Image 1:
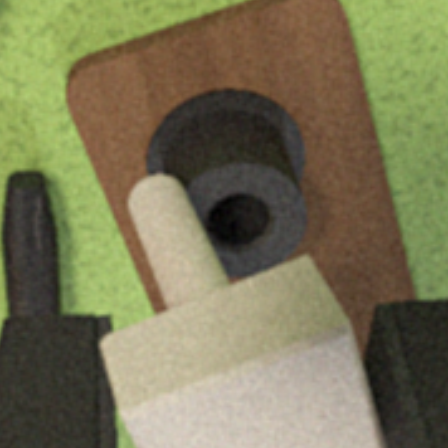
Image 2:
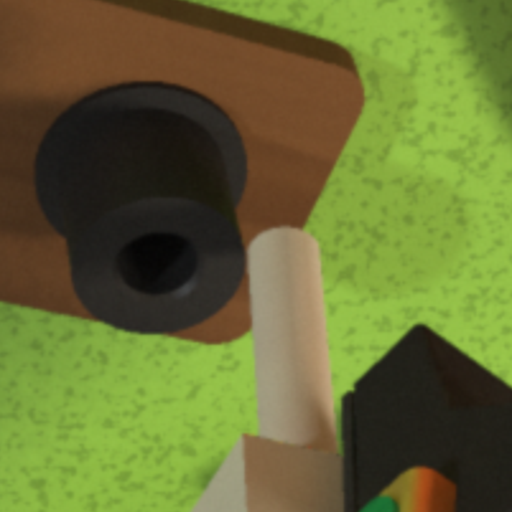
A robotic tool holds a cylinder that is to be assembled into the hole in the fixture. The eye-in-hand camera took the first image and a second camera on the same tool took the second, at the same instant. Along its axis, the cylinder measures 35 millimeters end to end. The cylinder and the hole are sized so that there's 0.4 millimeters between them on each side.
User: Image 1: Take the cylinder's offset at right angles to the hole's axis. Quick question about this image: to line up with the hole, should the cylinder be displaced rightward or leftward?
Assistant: It should be displaced rightward.
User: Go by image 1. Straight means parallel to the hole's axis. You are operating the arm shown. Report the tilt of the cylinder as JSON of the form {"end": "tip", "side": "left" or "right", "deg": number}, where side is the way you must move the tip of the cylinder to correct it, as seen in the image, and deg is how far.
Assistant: {"end": "tip", "side": "right", "deg": 9.7}
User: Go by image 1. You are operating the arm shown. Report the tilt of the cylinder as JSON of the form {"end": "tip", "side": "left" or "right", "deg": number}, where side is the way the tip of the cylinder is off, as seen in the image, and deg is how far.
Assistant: {"end": "tip", "side": "left", "deg": 9.7}
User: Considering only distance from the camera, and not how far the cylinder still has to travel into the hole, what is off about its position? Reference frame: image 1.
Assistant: It is too close to the camera
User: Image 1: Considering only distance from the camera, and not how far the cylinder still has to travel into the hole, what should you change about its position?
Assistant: Move it farther from the camera
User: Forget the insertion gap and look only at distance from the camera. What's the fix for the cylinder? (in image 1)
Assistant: Move it away from the camera.
